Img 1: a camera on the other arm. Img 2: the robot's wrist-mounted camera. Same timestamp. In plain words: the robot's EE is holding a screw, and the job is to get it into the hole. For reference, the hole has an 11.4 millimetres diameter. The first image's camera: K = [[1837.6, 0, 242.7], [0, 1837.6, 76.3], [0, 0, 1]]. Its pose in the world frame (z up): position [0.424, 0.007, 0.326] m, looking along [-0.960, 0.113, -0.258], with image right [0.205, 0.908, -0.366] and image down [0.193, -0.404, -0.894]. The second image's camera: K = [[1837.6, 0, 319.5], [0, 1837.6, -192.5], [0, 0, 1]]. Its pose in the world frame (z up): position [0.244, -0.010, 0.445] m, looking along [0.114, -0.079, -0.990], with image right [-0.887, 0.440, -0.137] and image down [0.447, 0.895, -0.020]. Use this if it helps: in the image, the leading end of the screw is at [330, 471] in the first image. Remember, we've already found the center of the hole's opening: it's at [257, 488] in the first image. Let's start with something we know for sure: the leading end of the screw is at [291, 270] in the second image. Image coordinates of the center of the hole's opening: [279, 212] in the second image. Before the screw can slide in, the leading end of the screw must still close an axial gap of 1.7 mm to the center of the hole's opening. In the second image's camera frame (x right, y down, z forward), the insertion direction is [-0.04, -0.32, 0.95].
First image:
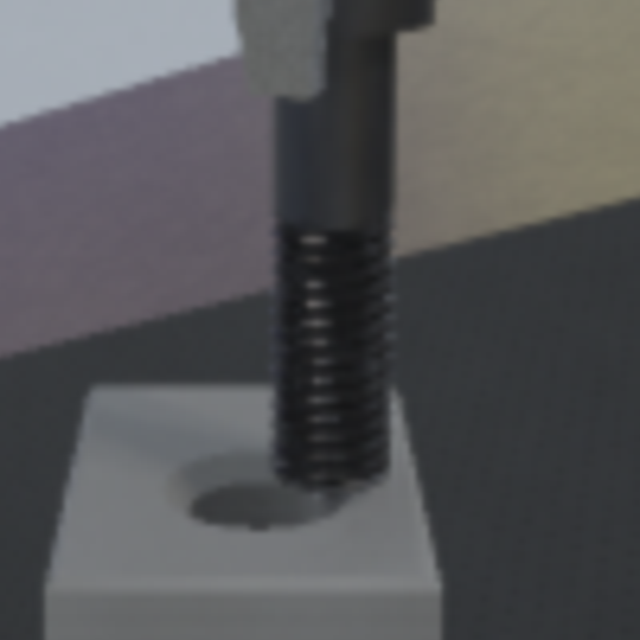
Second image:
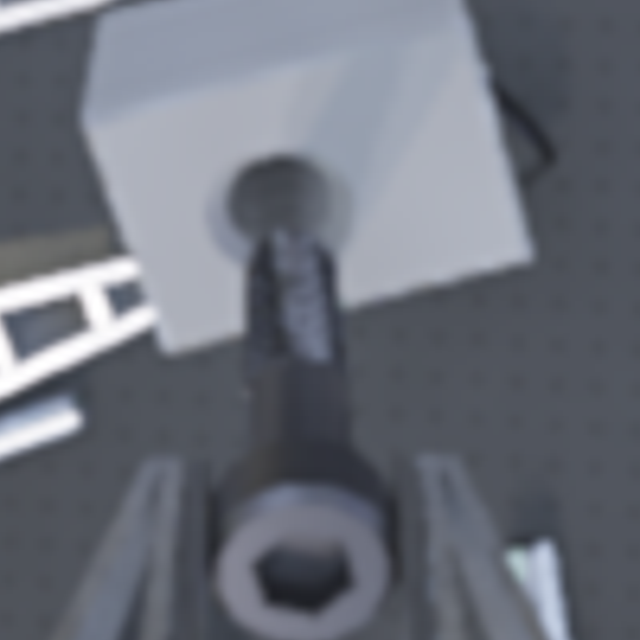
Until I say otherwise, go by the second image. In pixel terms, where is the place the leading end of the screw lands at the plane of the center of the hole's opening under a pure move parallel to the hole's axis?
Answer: [290, 261]
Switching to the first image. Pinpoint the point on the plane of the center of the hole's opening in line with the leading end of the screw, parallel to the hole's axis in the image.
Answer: [330, 490]
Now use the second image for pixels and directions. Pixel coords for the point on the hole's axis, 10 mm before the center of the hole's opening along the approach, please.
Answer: [281, 266]
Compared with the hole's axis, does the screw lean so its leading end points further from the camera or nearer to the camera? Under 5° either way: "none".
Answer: none
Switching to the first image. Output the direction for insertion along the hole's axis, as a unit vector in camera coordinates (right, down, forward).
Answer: [0.00, 0.98, 0.20]
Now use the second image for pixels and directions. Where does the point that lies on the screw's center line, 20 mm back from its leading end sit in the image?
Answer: [296, 390]
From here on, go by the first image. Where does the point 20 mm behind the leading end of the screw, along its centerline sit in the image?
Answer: [332, 231]
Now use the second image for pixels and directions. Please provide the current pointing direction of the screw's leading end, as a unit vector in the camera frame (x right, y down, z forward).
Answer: [-0.04, -0.32, 0.95]
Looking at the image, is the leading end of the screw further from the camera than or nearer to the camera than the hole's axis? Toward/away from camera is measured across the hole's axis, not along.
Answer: Further
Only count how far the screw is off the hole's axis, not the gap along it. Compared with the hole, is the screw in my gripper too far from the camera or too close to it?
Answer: It's too far from the camera.
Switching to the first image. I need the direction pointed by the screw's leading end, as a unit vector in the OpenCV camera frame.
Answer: [0.00, 0.98, 0.20]
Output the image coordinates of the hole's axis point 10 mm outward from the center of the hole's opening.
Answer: [258, 371]
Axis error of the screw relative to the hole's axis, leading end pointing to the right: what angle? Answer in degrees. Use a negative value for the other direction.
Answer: 0
